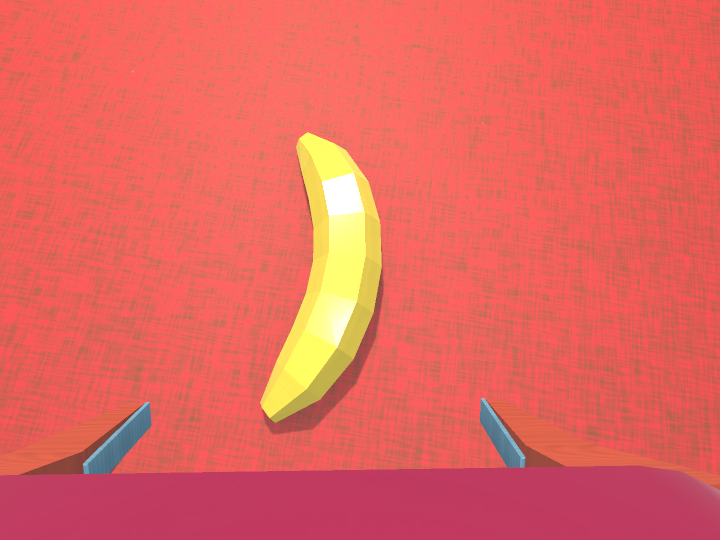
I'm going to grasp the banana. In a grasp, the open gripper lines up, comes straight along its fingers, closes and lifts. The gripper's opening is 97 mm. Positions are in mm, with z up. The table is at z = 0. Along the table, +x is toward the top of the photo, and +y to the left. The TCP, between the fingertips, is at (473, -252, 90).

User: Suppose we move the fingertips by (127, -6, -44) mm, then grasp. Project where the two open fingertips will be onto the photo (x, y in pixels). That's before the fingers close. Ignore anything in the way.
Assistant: (241, 127) and (446, 127)

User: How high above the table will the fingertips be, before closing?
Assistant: 46 mm

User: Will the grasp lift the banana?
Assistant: No

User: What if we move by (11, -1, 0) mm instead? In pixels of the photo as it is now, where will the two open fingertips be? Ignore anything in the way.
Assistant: (158, 376) and (480, 373)

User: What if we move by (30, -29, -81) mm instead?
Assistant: (290, 344) and (487, 342)

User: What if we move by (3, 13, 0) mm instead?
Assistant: (108, 404) and (437, 400)
